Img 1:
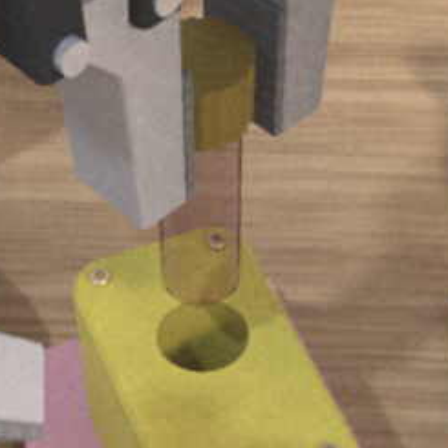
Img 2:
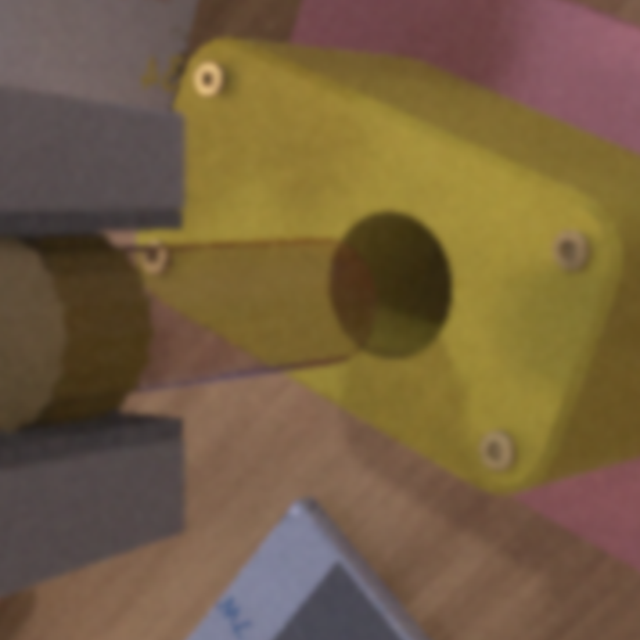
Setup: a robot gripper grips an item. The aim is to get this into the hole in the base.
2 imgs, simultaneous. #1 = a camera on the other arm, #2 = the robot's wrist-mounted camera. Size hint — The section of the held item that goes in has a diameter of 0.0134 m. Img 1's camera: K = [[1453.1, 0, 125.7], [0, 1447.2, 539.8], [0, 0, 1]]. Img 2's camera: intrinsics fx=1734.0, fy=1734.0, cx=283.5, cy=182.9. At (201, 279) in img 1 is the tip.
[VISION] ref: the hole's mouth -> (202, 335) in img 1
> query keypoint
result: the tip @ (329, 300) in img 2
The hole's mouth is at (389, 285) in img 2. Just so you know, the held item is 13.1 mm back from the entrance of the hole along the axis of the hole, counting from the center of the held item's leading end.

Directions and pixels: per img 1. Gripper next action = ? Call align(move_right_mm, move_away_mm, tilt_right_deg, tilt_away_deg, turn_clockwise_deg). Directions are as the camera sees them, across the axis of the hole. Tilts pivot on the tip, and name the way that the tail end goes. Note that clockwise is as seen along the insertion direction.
align(0.1, -1.5, 0, 0, 0)
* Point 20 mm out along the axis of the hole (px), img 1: (201, 258)
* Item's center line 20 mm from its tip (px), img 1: (199, 195)
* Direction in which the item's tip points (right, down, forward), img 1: [0.06, 0.52, 0.85]
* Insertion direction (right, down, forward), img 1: [0.06, 0.52, 0.85]
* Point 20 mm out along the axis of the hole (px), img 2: (280, 294)
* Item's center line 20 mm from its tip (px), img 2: (206, 312)
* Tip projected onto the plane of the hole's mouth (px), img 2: (398, 294)
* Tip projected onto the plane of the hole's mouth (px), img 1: (202, 328)
